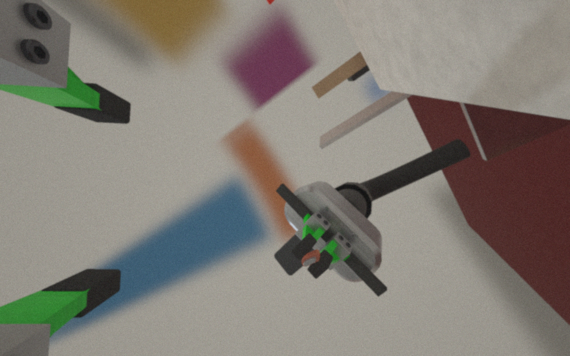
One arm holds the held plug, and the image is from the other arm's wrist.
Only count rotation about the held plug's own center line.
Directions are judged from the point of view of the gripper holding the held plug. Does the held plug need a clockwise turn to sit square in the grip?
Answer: yes
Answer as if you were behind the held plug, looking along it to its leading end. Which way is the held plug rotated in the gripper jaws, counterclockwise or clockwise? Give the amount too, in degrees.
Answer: counterclockwise, 19.6°
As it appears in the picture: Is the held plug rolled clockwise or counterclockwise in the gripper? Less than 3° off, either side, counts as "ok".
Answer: clockwise
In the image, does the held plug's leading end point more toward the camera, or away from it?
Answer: toward
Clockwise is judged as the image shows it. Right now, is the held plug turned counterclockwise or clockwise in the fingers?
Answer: clockwise
